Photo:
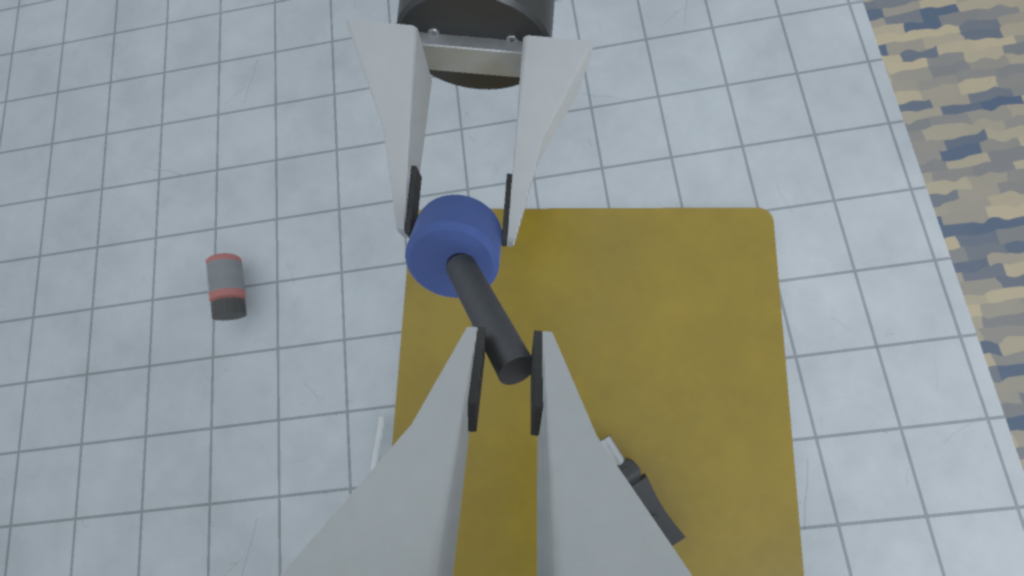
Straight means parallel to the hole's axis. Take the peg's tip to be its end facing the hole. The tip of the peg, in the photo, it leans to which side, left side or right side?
left
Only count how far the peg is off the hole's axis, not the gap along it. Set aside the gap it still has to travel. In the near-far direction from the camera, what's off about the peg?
It's too near the camera.
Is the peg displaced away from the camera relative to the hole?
No
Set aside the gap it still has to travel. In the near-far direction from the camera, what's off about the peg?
It's too near the camera.
